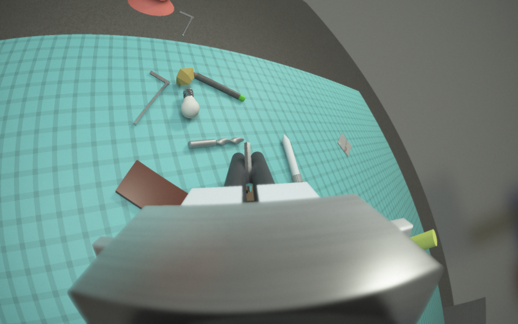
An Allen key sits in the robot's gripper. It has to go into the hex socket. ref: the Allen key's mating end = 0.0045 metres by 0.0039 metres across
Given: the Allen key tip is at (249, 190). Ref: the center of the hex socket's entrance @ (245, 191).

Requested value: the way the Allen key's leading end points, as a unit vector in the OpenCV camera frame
[-0.02, 0.48, 0.88]

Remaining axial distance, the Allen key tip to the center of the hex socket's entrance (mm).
Can't tell exactly from this far: probably 0 to 18 mm. A closer look would help.

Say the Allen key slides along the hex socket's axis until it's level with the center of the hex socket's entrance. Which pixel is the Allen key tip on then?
(249, 193)

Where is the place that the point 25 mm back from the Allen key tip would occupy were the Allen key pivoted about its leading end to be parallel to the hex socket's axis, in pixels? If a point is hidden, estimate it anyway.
(249, 179)

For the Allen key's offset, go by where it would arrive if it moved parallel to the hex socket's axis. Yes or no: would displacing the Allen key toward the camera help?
No

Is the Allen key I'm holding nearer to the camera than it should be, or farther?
It's nearer than it should be.

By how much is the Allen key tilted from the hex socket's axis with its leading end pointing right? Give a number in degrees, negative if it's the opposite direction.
0

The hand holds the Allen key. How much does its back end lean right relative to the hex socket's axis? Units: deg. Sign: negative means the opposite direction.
0

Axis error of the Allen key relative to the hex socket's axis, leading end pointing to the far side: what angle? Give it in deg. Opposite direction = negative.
0

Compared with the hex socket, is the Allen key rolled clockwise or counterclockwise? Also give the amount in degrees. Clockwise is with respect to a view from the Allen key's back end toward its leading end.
Can't tell exactly from this view: probably between 10° clockwise and 44° counterclockwise. A closer look or another angle would help.

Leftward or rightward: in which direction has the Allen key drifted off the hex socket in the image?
Rightward
